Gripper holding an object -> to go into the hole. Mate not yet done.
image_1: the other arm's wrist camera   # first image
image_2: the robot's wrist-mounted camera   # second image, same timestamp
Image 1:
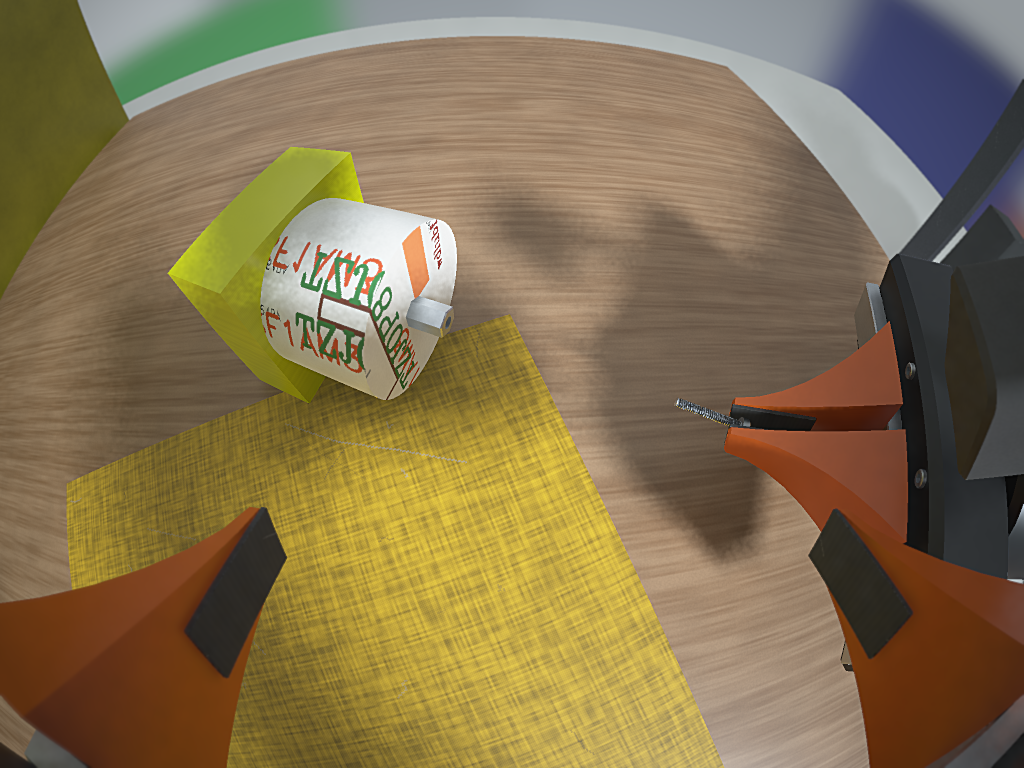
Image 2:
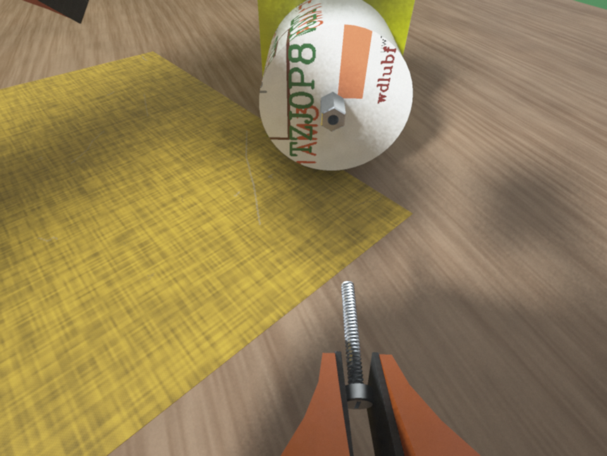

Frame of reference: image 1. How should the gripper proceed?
It's lined up and straight, so slide it straight in.

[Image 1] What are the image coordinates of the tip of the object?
(676, 401)

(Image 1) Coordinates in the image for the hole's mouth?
(448, 322)

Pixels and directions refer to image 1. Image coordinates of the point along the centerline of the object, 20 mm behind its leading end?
(733, 423)

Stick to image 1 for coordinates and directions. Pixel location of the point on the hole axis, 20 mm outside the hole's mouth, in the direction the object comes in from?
(508, 342)

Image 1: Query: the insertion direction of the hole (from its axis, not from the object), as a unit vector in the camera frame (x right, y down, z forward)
[-0.93, -0.33, 0.13]

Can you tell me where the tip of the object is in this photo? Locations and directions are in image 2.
(347, 284)

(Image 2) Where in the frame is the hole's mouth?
(333, 120)

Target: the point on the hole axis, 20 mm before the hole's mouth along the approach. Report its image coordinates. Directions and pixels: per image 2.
(335, 150)

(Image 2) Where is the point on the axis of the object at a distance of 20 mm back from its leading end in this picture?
(355, 375)

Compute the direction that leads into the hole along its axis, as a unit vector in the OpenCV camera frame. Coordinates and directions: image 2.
[0.02, -0.72, 0.69]

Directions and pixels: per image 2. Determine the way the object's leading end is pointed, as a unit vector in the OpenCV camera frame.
[0.02, -0.73, 0.69]

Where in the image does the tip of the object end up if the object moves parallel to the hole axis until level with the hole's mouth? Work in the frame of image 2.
(333, 118)

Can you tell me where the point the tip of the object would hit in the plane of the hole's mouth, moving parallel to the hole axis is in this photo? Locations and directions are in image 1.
(447, 321)
